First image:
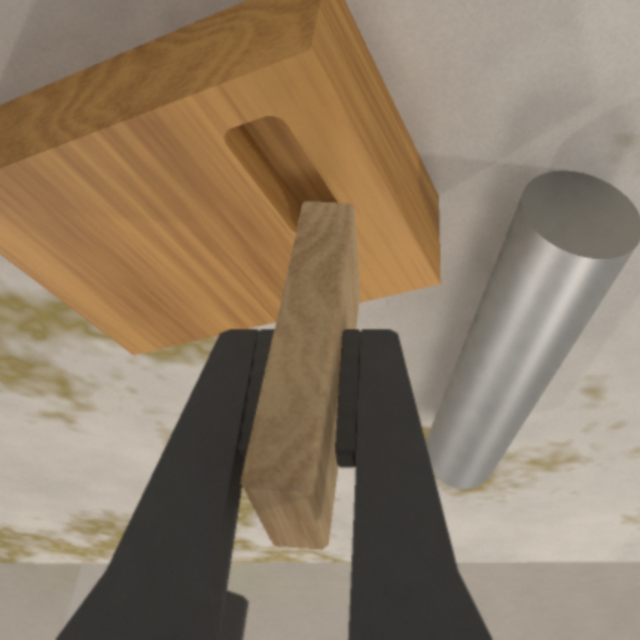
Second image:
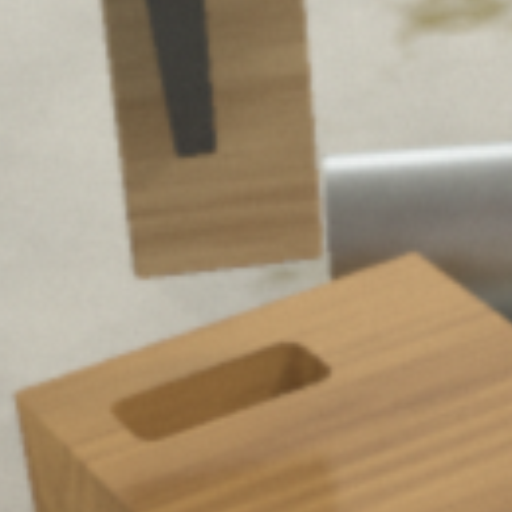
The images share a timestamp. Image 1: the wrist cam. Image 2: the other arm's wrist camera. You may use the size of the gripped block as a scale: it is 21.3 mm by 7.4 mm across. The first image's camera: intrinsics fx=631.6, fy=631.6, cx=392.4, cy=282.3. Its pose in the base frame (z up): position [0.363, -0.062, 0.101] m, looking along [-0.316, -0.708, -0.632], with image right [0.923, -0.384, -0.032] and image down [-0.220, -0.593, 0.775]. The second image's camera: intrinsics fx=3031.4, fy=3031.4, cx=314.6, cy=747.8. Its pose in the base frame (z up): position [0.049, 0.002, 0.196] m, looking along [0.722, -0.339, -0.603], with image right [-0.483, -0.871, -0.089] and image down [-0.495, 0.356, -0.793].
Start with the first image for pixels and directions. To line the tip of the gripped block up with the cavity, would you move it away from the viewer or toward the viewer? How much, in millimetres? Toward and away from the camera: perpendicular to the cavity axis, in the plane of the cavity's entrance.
Toward, 0.9 mm
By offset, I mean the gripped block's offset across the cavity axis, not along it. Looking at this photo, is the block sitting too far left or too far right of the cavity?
It's sitting too far right.
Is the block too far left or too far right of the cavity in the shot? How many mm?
Right, 8.6 mm
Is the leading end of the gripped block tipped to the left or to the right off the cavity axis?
Right
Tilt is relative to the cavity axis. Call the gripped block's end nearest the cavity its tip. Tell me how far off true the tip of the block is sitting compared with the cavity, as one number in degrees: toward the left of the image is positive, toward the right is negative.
-2°
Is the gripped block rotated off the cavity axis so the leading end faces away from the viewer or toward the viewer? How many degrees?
Toward, 1°
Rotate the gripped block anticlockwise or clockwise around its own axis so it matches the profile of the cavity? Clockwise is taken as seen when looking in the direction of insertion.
Anticlockwise
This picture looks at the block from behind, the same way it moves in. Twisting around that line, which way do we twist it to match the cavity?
Counterclockwise.
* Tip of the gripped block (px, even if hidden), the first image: (334, 249)
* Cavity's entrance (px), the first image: (288, 181)
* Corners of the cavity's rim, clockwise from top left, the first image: (217, 133), (278, 111), (351, 222), (297, 237)
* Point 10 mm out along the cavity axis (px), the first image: (279, 225)
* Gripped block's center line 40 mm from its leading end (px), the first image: (289, 514)
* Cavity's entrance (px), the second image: (221, 390)
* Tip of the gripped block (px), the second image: (227, 255)
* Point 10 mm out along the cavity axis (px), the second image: (211, 311)
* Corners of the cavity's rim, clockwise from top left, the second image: (102, 405), (294, 337), (340, 375), (144, 445)
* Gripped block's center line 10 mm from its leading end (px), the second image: (219, 175)
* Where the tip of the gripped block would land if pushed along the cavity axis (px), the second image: (238, 351)
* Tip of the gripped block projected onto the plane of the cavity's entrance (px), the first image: (340, 194)
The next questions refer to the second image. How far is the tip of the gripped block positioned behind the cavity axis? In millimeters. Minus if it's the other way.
8.3
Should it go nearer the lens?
Yes
